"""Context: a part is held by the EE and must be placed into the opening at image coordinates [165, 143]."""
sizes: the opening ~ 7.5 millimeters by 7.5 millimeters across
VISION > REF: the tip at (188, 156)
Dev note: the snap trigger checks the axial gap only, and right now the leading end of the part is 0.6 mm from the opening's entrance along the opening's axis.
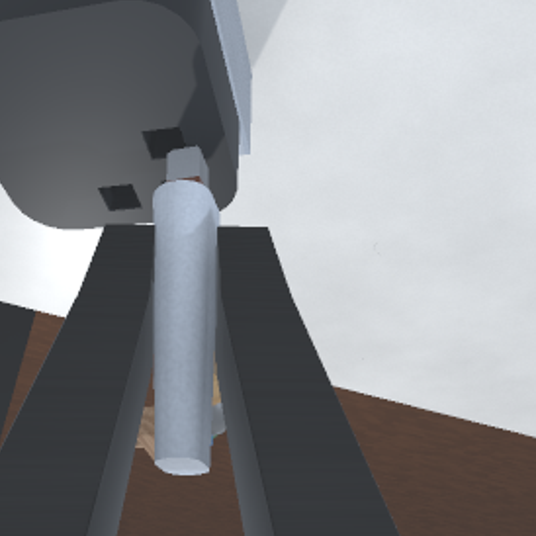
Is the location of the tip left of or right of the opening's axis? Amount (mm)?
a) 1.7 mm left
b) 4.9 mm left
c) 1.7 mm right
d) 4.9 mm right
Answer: d

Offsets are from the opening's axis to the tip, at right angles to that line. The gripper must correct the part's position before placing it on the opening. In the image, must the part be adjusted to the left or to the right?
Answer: To the left

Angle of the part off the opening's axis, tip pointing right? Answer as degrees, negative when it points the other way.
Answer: -4.5

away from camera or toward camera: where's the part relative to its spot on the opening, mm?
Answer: away from camera, 2.0 mm

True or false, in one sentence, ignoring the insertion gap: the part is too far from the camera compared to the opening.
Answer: True, it is too far from the camera.

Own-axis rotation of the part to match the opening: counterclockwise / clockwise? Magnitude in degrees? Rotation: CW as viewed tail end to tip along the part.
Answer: 2.1° clockwise

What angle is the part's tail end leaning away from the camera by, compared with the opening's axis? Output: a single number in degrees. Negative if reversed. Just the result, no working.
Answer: 5.5

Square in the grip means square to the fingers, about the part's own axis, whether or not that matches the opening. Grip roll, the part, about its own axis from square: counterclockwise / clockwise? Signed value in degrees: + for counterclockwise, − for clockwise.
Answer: 16.8

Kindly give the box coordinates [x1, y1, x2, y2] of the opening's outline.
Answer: [142, 127, 188, 159]

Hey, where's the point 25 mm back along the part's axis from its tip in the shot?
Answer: (186, 264)

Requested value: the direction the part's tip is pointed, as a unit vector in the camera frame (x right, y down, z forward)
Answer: [0.01, -0.80, 0.60]

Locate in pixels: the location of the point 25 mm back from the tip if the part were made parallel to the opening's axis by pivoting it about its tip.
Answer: (176, 256)

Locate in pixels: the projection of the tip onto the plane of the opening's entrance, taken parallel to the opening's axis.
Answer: (188, 154)

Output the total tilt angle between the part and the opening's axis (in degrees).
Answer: 7.1
